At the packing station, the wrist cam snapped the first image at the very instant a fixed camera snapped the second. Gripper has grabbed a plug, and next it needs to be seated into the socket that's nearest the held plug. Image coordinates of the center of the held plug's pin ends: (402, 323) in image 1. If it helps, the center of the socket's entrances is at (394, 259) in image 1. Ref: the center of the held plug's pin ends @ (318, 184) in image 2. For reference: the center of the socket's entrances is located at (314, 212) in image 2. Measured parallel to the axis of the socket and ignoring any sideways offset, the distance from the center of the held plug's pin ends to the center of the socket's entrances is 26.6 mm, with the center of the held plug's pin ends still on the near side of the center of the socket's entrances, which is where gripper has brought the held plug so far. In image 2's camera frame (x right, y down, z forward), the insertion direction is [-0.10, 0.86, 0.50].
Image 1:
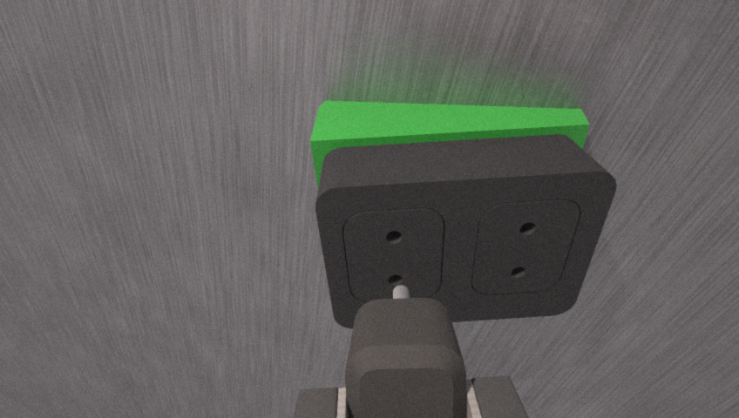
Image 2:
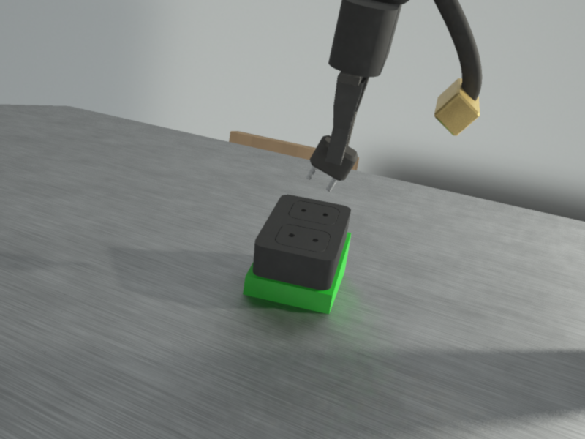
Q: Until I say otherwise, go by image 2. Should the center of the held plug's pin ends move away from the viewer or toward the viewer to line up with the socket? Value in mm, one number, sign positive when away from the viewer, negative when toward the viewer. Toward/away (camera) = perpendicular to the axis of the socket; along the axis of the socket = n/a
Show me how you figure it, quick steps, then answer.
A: Image 2: leading end at (318, 184), socket at (314, 212)
Image 1: leading end at (402, 323), socket at (394, 259)
Let g be the gap along the axis, d the offset away from image 2's camera, and s the offset to the right in image 2
s ≈ 0.0 mm
In image 2 it looks 23.3 mm out along the axis: 0.88 g + 0.48 d = 23.3
In image 1 it looks 0.0 mm across the axis (right is positive): -1.0 d - 0.08 s = 0.0
Solving: g = 26.5 mm, d = 0.0 mm
Final answer: 0.0
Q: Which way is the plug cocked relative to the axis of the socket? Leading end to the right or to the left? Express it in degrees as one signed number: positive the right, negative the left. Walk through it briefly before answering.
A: Leading end at (318, 184)
20 mm back along its center line: (329, 164)
If it were straight, that would be at (321, 162)
The difference has a component of 9.0 px to the right
At about 1.25 px/mm, that's 9.0 / 1.25 = 7.2 mm
Its tail end leans asin(7.2 / 20) = 21° that way, so its leading end points to the left
Final answer: -21
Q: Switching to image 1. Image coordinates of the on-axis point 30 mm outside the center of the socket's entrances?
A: (403, 333)
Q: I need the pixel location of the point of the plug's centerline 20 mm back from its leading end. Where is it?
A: (404, 369)
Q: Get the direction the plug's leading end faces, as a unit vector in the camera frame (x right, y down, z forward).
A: [0.03, -0.24, 0.97]
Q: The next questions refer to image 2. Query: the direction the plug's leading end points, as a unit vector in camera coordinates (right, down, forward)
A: [-0.45, 0.76, 0.47]
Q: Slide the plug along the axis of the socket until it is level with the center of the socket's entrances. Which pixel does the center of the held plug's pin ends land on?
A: (314, 212)
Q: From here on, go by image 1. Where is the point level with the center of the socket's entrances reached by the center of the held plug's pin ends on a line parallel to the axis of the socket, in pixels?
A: (394, 259)
